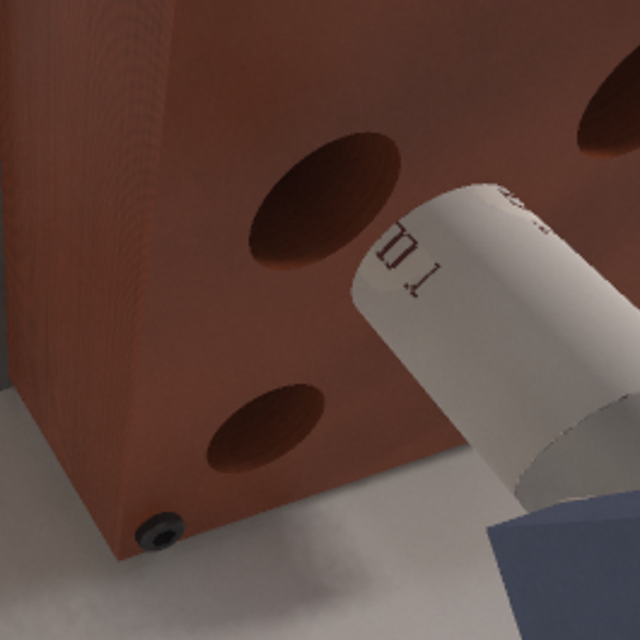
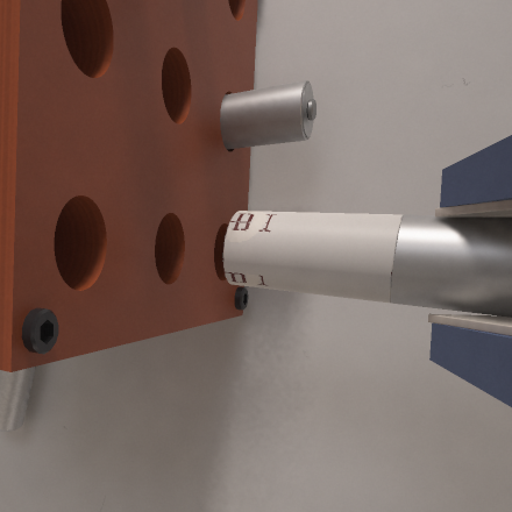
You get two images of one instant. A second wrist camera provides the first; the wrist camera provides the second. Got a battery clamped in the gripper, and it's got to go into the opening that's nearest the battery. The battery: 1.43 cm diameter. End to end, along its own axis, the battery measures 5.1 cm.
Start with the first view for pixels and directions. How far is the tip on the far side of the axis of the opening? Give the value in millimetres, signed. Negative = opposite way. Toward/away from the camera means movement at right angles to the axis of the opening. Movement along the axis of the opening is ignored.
-3.3

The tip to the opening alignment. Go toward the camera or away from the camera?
Away

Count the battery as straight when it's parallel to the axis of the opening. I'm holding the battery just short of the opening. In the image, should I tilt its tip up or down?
Down

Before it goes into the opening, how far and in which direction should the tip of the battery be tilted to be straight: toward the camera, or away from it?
3° toward the camera

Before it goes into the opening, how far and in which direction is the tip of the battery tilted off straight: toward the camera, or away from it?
3° away from the camera

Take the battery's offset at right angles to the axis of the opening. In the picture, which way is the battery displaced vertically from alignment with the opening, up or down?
Up

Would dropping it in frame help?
Yes
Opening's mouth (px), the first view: (323, 205)
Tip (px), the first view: (430, 252)
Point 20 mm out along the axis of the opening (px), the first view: (446, 325)
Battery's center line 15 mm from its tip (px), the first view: (532, 361)
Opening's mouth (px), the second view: (170, 248)
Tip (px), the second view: (234, 247)
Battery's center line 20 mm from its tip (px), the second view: (358, 256)
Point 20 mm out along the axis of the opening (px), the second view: (269, 250)
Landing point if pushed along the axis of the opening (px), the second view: (161, 247)
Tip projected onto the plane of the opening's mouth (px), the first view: (336, 166)
